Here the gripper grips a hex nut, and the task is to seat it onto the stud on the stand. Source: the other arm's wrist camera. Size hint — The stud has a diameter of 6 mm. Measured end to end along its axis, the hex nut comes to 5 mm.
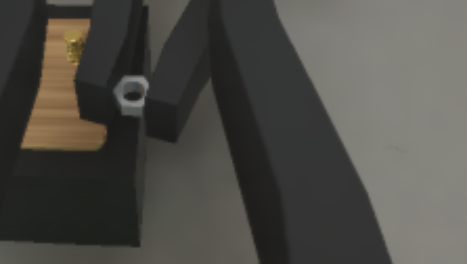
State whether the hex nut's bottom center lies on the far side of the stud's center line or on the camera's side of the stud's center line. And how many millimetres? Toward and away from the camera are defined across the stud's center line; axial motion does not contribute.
Camera's side, 38.1 mm

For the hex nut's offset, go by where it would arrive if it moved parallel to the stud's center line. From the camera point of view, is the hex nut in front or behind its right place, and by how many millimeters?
In front, 38.1 mm
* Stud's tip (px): [73, 35]
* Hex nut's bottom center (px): [133, 101]
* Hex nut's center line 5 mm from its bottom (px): [133, 91]
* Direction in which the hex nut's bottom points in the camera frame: [0.04, 0.64, 0.77]
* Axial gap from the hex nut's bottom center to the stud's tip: 8.5 mm
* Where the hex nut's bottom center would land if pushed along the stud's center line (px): [135, 121]
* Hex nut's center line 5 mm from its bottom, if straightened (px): [132, 89]
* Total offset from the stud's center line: 41.1 mm
